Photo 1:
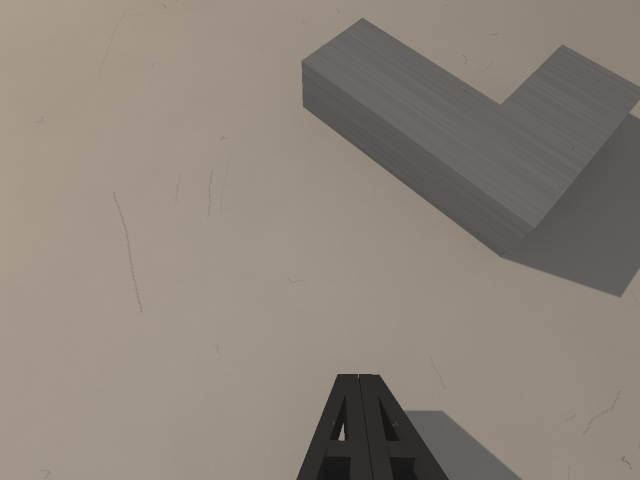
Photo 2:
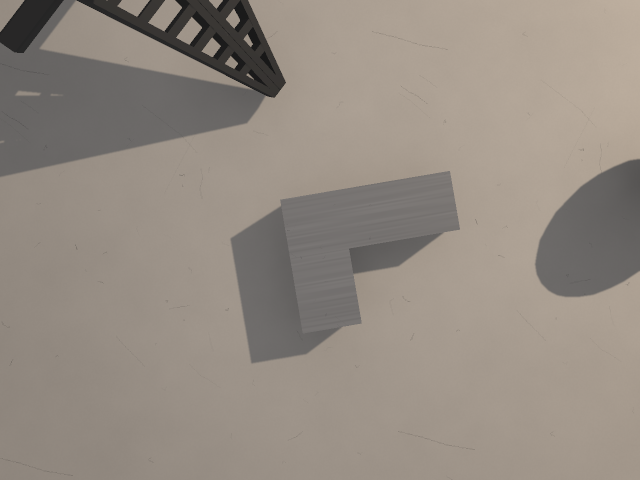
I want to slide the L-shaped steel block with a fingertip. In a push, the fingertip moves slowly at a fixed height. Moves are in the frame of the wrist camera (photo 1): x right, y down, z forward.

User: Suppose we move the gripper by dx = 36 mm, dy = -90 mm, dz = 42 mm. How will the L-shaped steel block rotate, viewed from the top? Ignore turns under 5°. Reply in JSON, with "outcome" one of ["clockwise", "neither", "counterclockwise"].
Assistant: {"outcome": "clockwise"}

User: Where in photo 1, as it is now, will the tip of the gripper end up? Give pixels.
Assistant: (452, 70)

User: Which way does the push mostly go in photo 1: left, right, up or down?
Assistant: up

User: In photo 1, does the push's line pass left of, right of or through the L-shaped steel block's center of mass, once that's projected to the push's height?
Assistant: Left of it
